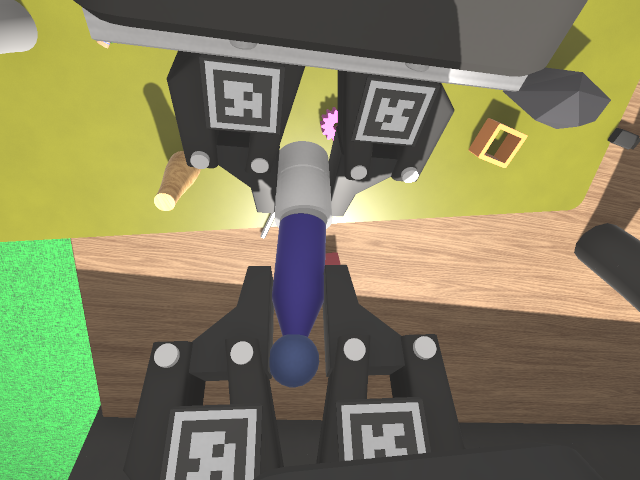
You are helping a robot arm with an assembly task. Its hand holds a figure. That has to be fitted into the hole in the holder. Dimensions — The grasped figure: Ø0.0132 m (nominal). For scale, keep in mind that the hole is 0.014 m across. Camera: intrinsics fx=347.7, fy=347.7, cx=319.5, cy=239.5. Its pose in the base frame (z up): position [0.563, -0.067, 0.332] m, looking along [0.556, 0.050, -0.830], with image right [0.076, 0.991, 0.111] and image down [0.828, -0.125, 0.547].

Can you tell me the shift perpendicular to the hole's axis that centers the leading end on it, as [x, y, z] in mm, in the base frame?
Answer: [2.3, 0.2, -1.2]

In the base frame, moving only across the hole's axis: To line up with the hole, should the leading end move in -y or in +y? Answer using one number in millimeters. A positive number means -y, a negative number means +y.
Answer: -0.2

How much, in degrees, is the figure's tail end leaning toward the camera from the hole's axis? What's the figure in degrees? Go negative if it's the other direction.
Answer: 0.3

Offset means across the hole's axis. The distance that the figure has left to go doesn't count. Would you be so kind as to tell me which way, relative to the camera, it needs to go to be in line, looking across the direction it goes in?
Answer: Away from the camera

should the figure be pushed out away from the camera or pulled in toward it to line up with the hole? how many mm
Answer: pushed out away from the camera, 2.6 mm

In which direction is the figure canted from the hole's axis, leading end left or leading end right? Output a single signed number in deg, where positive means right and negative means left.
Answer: 4.2

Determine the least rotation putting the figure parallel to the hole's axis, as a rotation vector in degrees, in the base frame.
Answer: [-4, 0, 2]
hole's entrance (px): (303, 221)
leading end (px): (302, 225)
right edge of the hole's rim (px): (327, 220)
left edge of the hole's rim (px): (279, 221)
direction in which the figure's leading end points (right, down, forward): [0.03, -0.87, 0.48]
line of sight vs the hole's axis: 58.3°
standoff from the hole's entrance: 2.9 mm
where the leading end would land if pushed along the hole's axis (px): (302, 216)
